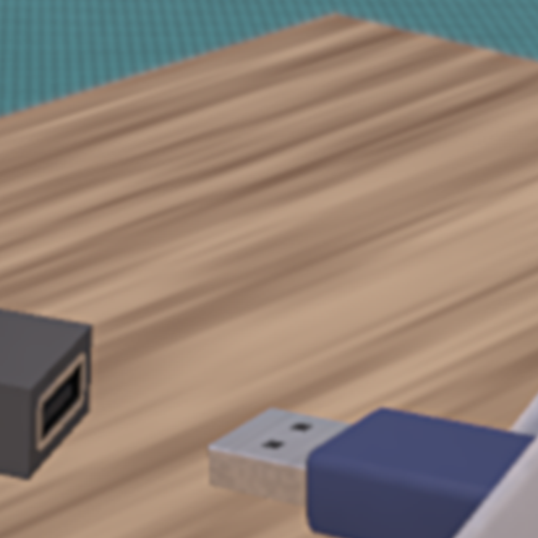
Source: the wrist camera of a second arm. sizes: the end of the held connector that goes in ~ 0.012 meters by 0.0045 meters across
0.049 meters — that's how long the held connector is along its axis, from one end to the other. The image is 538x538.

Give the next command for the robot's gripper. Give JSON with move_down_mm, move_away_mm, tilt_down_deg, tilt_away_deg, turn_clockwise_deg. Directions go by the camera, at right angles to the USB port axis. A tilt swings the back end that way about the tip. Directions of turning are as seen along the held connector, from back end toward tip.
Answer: {"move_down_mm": -1.2, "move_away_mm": -0.3, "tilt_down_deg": -1, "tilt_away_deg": 17, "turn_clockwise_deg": -1}

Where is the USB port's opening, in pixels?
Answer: (61, 401)

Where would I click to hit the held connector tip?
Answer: (239, 445)

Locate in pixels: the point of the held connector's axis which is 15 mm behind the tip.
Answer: (371, 474)

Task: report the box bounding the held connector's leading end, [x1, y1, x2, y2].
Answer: [206, 406, 271, 486]

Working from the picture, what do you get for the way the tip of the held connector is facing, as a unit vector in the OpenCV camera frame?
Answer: [-0.71, -0.18, 0.68]

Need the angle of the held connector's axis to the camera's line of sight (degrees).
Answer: 59.6

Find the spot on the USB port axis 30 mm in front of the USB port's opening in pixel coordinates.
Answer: (341, 453)

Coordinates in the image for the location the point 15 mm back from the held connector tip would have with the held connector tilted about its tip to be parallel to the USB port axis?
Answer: (386, 473)

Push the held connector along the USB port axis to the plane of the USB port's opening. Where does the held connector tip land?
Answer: (60, 412)

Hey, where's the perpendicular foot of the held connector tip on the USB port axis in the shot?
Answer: (241, 434)
